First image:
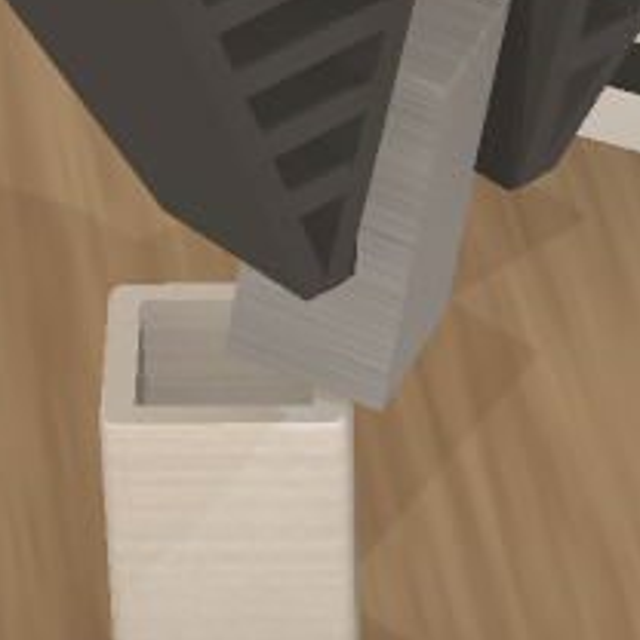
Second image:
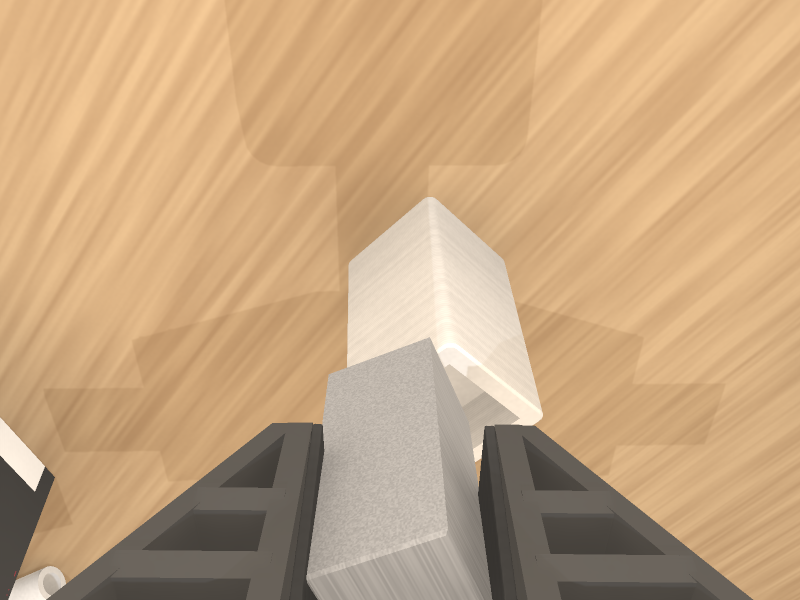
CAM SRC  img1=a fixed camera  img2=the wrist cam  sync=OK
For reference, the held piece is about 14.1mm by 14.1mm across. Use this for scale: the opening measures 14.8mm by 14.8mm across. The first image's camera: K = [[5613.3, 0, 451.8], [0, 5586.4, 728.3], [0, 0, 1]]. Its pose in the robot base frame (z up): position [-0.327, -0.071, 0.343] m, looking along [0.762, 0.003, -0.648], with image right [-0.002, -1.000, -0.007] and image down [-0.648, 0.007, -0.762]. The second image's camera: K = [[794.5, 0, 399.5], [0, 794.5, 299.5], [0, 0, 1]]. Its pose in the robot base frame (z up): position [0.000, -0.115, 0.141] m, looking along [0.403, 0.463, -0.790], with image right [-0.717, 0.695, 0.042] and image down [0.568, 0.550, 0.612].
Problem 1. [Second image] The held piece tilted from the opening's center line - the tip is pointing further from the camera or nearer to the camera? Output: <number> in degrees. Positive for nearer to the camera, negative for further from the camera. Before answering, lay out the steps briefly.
If it were straight, the held piece would be seen about 45° from end-on
It's seen about 33° from end-on
Its back end leans 45 - 33 = 12° nearer to the camera, so its tip points further from the camera
Answer: -12
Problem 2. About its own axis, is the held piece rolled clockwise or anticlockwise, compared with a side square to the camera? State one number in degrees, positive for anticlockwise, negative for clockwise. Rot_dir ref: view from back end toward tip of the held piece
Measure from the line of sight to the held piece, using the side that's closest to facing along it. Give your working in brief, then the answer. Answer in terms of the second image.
Across its tip, its midline runs from [351, 414] to [449, 379]
Square to the camera, that would run from [346, 398] to [453, 395]
So it's rolled about 22° anticlockwise
Answer: 22
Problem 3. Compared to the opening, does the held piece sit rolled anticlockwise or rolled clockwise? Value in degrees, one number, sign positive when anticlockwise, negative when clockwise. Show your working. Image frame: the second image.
Across its tip, its midline runs from [351, 414] to [449, 379]
Matched to the opening, that would run from [362, 428] to [438, 364]
So it's rolled about 22° clockwise
Answer: -22
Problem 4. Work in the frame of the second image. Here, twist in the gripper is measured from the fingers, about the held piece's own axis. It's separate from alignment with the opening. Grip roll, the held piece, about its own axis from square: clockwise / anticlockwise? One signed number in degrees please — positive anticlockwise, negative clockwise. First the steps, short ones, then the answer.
Across its tip, its midline runs from [351, 414] to [449, 379]
Square in the fingers, that would run from [346, 396] to [453, 397]
So it's rolled about 23° anticlockwise
Answer: 23
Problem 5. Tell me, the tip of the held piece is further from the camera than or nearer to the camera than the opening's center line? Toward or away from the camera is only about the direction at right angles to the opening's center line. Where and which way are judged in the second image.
nearer
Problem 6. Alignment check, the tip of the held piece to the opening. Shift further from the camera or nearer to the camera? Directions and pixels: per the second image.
further
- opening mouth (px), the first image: [226, 352]
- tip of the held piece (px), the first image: [335, 333]
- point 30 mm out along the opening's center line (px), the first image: [214, 50]
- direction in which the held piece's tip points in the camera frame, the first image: [-0.16, 0.67, 0.72]
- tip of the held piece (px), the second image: [399, 397]
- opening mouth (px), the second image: [445, 419]
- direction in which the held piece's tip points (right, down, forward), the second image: [-0.01, -0.44, 0.90]
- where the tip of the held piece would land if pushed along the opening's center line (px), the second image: [399, 387]
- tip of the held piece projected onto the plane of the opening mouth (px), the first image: [335, 350]
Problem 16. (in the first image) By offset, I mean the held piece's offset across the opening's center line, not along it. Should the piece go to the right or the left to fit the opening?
It should go to the left.
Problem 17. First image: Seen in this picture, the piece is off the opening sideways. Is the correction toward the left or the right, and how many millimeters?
Toward the left, 9.1 mm
